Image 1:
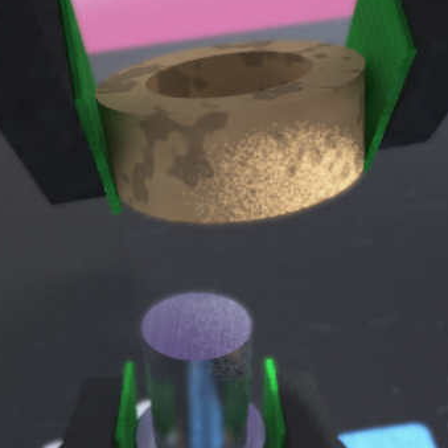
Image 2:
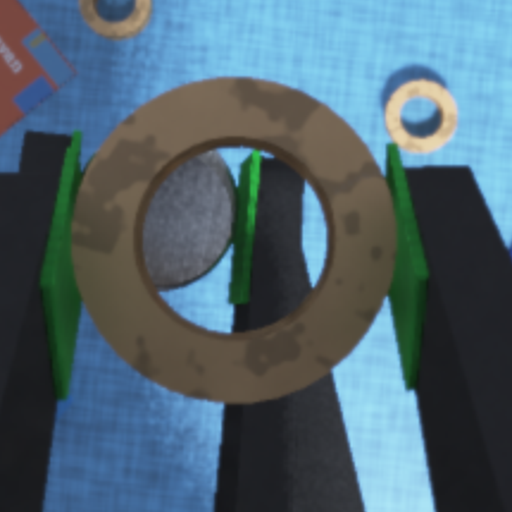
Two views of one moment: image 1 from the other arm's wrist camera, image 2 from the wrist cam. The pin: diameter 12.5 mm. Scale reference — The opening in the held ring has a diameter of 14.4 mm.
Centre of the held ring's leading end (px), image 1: (239, 170)
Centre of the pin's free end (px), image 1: (196, 324)
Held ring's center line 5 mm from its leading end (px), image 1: (233, 116)
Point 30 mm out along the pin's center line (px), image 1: (185, 35)
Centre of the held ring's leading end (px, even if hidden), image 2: (234, 239)
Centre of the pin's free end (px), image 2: (165, 217)
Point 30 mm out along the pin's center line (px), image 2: (187, 240)
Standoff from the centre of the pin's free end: 18 mm
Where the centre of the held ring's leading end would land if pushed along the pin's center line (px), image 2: (213, 225)
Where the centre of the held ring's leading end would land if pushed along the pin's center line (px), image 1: (237, 325)
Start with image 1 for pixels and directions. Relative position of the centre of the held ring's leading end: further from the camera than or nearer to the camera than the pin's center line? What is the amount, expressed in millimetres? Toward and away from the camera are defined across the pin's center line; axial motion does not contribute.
0 mm
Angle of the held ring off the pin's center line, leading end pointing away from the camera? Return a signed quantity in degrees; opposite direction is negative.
-3.9
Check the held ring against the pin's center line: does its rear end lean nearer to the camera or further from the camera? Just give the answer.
Further
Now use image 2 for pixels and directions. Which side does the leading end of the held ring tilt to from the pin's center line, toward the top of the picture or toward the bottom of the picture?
Down
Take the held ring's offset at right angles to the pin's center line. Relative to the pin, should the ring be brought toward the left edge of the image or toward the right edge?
It should be brought toward the left edge.
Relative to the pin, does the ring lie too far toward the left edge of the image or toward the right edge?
It lies too far toward the right edge.
